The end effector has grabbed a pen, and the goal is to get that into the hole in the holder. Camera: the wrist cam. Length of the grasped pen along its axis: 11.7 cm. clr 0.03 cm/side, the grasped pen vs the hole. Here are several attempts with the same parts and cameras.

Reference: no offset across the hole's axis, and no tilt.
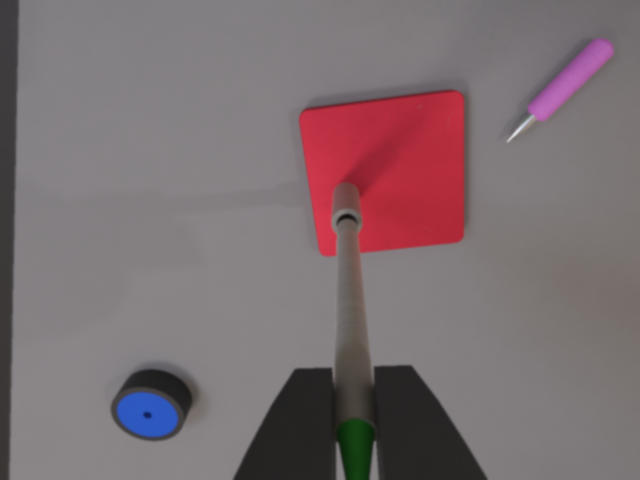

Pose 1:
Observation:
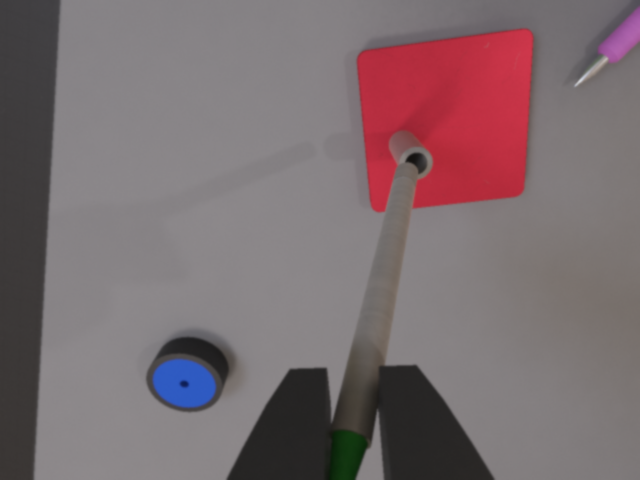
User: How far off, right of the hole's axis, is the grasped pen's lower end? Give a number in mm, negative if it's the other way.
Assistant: -5
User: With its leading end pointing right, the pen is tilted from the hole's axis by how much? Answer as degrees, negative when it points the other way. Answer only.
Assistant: +13
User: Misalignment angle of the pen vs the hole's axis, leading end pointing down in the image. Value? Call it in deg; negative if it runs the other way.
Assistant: -17
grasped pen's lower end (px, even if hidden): (406, 170)
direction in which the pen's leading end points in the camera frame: [0.24, -0.63, 0.74]

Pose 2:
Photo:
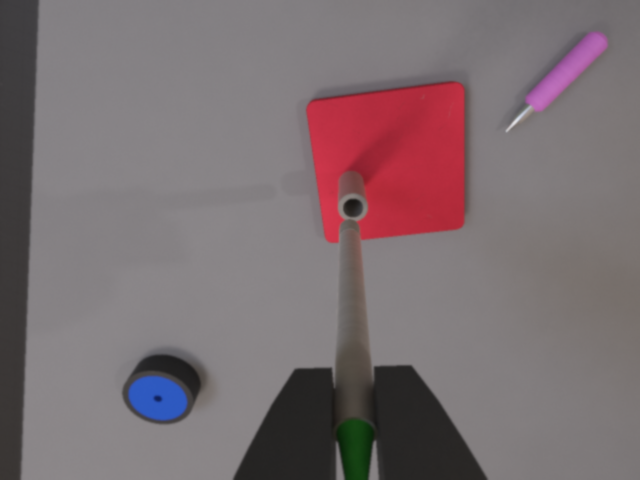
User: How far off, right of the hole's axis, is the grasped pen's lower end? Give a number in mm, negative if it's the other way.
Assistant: -2
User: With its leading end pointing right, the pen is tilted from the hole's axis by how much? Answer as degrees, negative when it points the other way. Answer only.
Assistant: +1
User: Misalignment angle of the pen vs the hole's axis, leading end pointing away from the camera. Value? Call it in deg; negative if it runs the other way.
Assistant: 0
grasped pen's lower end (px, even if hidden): (349, 227)
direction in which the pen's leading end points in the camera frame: [0.02, -0.40, 0.92]
